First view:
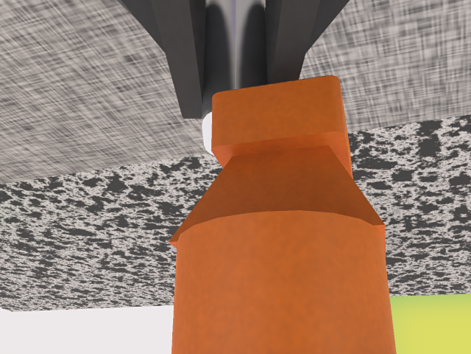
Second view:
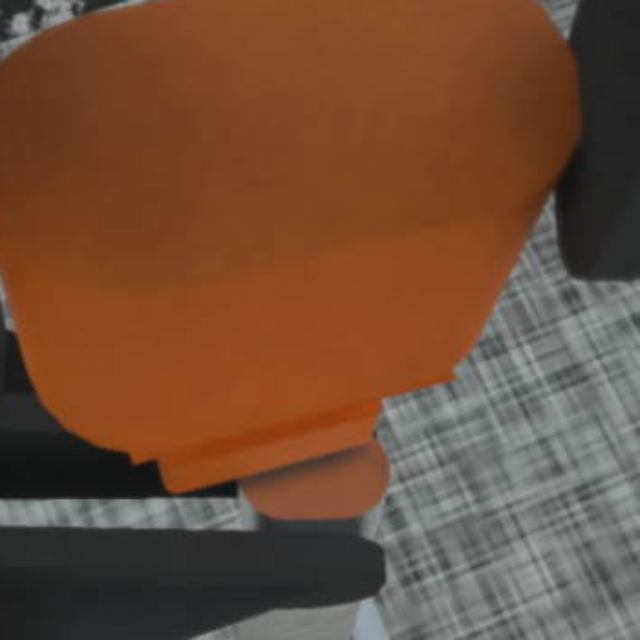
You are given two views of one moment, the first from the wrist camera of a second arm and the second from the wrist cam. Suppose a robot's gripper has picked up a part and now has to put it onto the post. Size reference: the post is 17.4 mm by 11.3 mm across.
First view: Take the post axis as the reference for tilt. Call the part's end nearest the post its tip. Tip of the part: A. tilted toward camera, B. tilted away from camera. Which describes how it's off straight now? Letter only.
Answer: A

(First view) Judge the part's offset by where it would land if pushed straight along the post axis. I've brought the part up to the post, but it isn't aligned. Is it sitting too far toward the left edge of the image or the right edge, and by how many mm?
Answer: The right edge, 9 mm

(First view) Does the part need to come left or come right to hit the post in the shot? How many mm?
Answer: Left, 9 mm

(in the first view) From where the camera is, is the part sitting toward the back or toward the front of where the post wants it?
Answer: front

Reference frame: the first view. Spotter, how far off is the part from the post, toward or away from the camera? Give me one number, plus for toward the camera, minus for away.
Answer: +7 mm

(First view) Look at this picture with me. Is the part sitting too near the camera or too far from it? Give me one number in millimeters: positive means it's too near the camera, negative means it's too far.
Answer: +7 mm

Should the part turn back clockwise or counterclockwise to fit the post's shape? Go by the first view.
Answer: clockwise

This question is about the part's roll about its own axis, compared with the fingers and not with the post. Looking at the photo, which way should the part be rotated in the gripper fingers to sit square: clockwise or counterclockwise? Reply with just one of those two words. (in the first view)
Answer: clockwise

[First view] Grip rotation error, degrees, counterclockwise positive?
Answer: +18°

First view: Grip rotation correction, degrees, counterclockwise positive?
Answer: -18°
